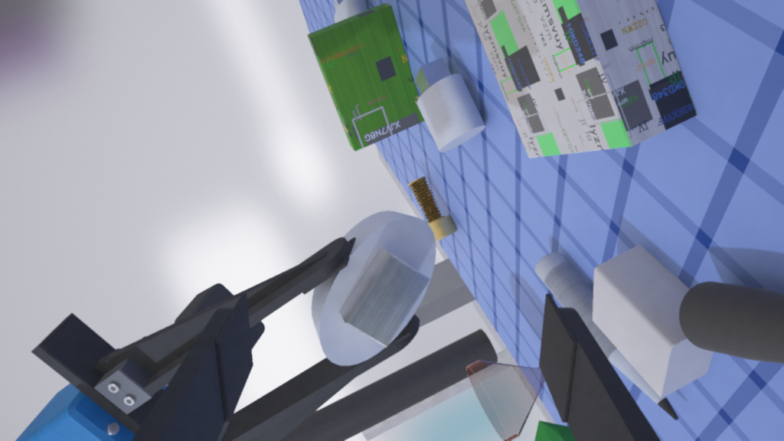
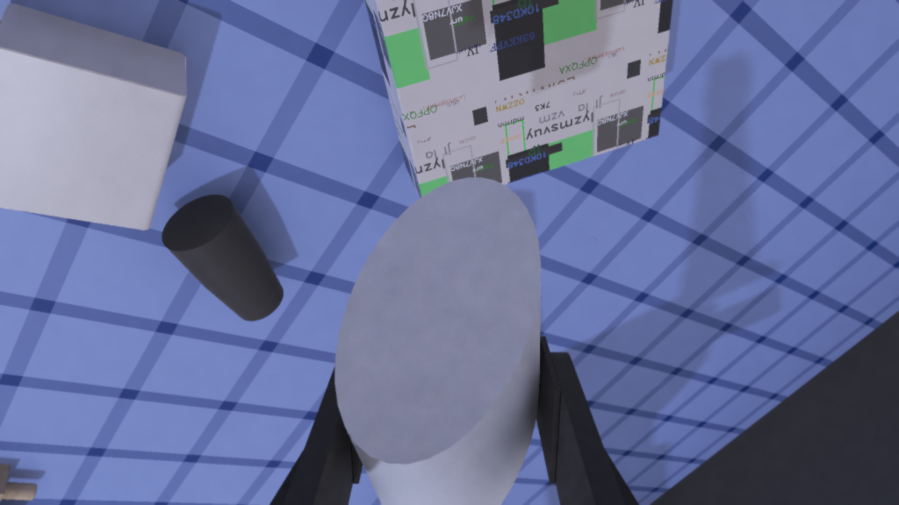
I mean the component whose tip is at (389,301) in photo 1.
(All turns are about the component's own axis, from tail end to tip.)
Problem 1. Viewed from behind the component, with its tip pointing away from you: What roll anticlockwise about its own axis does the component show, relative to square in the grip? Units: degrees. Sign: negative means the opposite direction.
-14
